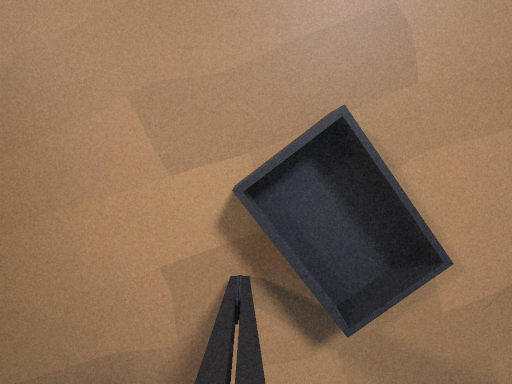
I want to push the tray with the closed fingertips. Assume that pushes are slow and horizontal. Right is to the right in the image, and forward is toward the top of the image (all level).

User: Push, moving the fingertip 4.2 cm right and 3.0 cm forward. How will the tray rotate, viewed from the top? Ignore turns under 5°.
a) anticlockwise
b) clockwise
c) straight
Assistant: c
